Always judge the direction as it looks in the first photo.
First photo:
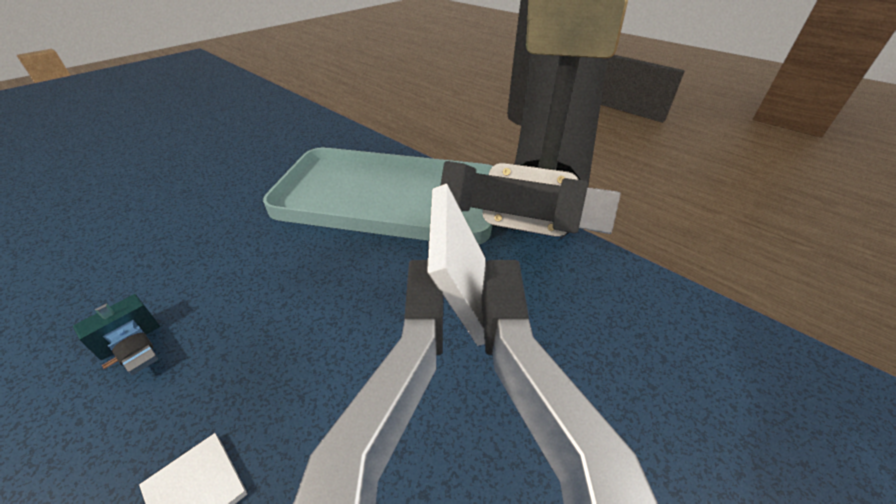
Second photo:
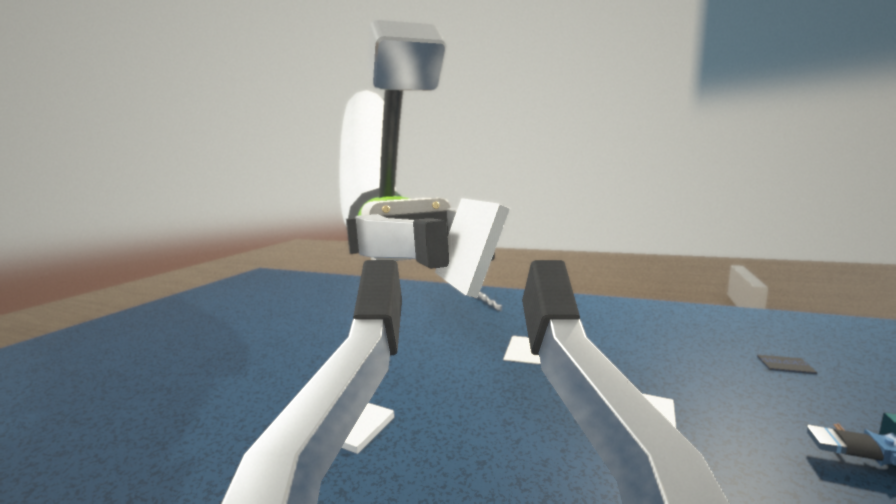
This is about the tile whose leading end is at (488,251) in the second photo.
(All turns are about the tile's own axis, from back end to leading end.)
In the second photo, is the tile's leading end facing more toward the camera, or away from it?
toward

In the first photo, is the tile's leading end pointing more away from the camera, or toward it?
away

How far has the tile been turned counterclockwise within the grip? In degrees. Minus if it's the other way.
+24
